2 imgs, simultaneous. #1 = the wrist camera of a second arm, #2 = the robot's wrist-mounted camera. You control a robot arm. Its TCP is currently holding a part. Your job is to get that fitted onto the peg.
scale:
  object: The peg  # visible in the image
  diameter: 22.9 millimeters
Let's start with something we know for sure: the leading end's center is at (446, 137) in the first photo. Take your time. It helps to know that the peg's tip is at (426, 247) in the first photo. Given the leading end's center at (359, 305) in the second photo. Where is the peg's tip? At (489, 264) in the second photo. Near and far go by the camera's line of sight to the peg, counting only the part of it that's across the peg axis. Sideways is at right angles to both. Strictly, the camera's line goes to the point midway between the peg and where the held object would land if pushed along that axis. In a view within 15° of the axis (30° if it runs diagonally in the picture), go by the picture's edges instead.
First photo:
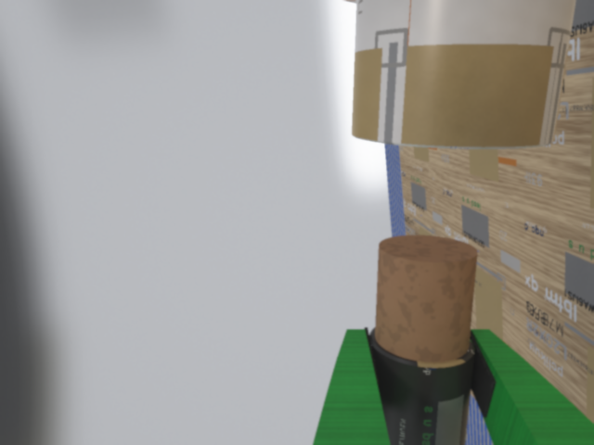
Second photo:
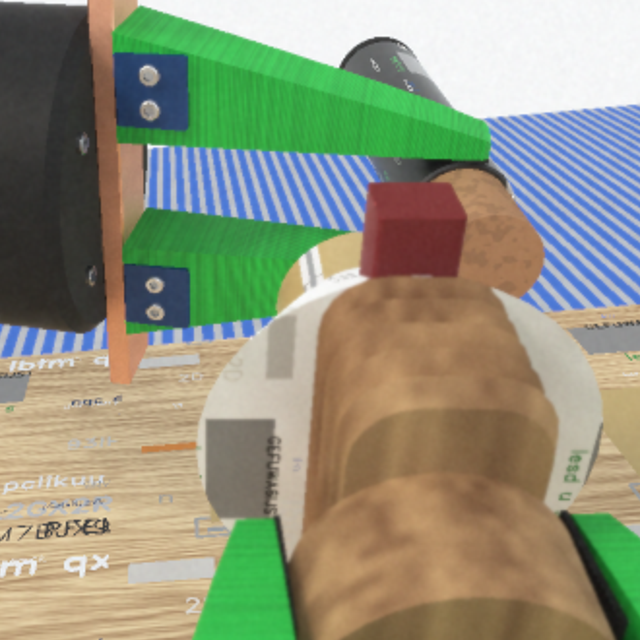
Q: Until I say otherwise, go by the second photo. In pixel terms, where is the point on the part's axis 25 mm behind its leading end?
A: (379, 386)
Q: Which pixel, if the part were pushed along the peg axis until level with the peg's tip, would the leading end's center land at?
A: (336, 235)
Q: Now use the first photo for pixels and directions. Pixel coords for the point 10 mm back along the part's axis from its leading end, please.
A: (452, 71)
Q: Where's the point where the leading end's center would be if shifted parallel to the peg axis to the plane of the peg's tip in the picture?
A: (434, 301)
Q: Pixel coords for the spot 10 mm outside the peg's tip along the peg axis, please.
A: (429, 206)
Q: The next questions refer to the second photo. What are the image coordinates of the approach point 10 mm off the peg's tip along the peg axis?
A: (503, 288)
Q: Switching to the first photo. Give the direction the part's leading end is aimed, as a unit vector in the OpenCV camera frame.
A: [-0.01, 0.96, 0.27]
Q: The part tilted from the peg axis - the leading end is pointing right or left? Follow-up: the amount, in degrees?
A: 1° left
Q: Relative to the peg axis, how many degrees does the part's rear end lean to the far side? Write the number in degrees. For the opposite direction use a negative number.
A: -2
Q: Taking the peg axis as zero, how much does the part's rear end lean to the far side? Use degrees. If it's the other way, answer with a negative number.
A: -2
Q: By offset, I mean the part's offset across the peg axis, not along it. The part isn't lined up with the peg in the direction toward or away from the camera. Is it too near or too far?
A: Too near
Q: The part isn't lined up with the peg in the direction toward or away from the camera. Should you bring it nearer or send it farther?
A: Farther
